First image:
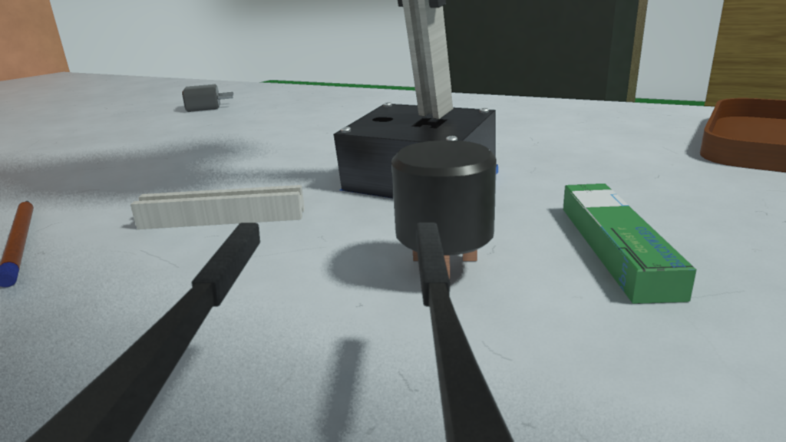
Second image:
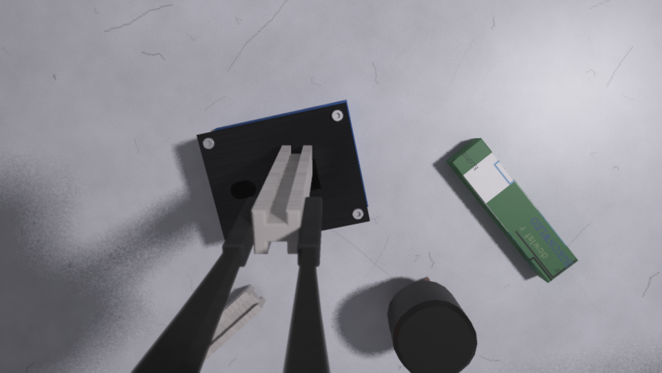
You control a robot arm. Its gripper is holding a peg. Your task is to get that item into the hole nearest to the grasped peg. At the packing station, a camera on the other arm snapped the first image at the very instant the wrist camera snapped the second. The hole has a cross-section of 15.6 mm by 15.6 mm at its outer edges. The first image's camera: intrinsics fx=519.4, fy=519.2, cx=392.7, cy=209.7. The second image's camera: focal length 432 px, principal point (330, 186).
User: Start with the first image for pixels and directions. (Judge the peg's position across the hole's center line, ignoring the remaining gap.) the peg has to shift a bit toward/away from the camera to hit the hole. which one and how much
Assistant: toward, 9 mm
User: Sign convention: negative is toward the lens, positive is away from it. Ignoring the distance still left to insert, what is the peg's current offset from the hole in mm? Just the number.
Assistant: 9
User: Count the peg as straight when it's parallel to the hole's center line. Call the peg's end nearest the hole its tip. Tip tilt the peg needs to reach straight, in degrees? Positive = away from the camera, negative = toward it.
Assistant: -6.9°
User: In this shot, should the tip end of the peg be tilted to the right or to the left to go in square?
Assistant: It should be tilted to the left.
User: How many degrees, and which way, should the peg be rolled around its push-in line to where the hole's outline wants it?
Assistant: 12.2° counterclockwise.
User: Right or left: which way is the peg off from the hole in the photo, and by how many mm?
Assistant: Right, 4 mm
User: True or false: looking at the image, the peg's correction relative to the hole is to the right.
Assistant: False
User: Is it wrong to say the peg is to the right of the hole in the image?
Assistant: No
